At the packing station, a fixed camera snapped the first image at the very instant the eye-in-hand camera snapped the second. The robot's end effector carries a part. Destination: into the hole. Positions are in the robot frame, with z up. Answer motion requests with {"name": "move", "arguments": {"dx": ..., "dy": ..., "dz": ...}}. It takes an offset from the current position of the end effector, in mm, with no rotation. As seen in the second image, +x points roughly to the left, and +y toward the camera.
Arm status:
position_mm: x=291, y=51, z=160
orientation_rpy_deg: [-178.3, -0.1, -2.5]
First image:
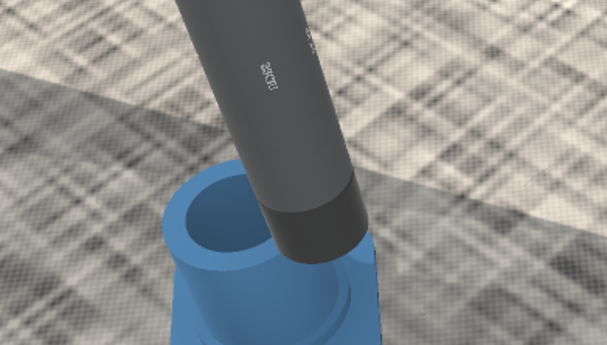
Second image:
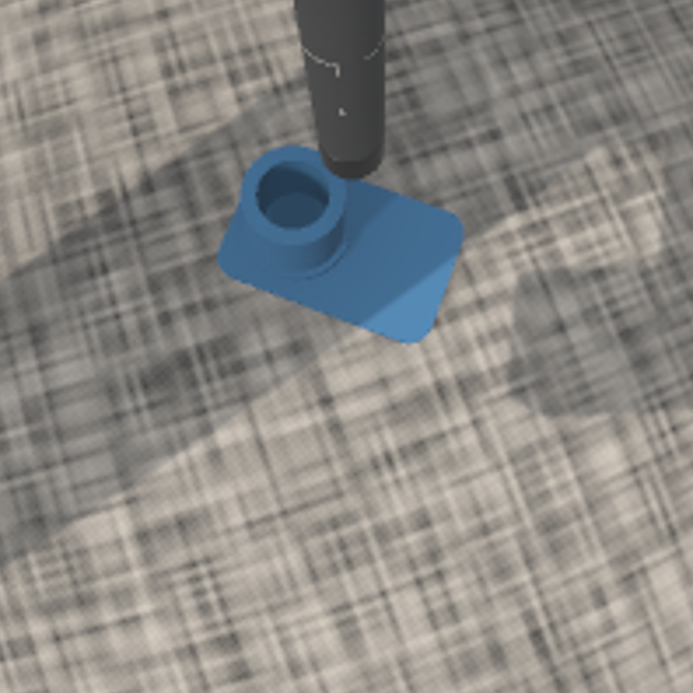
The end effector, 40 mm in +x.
{"name": "move", "arguments": {"dx": 40, "dy": 0, "dz": 0}}
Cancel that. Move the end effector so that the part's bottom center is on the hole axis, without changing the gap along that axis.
{"name": "move", "arguments": {"dx": 17, "dy": 11, "dz": 0}}
